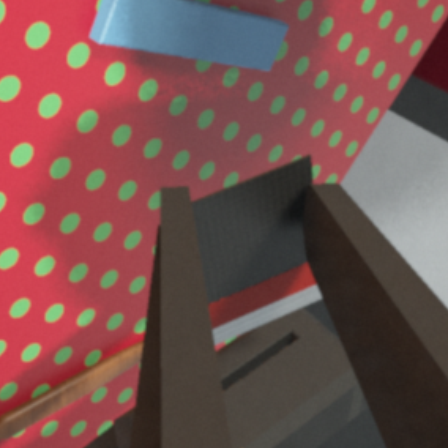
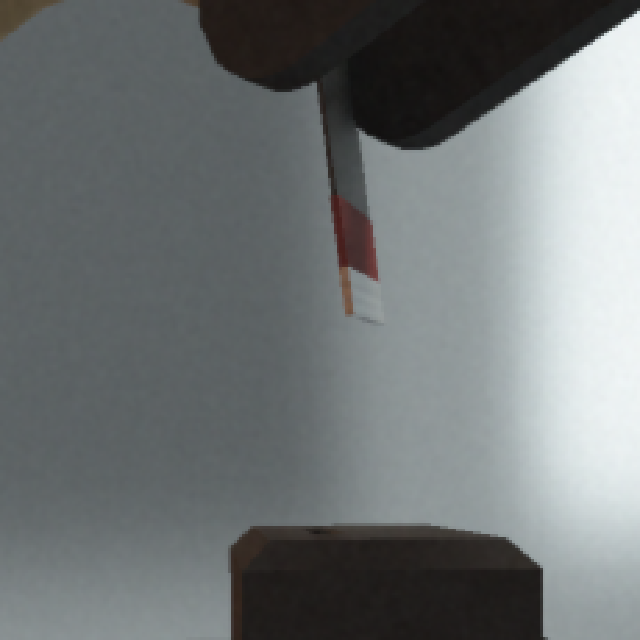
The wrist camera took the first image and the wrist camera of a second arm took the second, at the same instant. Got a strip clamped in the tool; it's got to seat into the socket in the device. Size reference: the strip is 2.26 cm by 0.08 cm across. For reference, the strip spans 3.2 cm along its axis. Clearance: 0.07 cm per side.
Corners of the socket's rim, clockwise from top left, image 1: [197, 395], [291, 330], [298, 337], [204, 403]
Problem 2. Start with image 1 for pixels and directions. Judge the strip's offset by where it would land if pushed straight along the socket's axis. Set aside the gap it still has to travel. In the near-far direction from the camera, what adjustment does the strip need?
Move it farther from the camera.
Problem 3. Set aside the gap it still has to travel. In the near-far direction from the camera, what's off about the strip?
It's too near the camera.
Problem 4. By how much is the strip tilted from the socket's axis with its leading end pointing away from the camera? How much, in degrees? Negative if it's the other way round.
-4
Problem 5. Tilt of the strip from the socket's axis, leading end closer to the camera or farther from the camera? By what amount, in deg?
Closer, 4°
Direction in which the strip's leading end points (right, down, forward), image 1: [0.18, 0.77, 0.61]
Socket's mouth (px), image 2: [319, 530]
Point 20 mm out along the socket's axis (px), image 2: [318, 312]
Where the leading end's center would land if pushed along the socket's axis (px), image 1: [261, 382]
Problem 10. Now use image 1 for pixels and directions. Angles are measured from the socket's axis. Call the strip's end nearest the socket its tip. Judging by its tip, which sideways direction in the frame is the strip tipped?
Right
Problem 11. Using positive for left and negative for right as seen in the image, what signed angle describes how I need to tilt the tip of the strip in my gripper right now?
7°
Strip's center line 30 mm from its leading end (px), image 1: [246, 190]
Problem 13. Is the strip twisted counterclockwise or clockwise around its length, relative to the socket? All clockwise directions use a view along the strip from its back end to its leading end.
Clockwise
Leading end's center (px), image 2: [366, 320]
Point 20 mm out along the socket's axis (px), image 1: [251, 301]
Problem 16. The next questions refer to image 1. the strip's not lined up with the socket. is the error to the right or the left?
to the right
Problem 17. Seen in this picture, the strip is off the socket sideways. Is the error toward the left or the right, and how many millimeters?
Toward the right, 2 mm
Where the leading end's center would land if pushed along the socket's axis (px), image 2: [366, 529]
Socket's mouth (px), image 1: [249, 365]
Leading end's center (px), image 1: [264, 321]
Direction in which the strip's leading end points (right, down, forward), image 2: [0.15, 0.98, 0.11]
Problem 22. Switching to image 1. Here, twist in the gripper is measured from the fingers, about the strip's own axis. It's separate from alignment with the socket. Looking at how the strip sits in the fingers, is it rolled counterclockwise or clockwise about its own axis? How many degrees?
Counterclockwise, 21°
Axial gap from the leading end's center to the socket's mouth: 19 mm
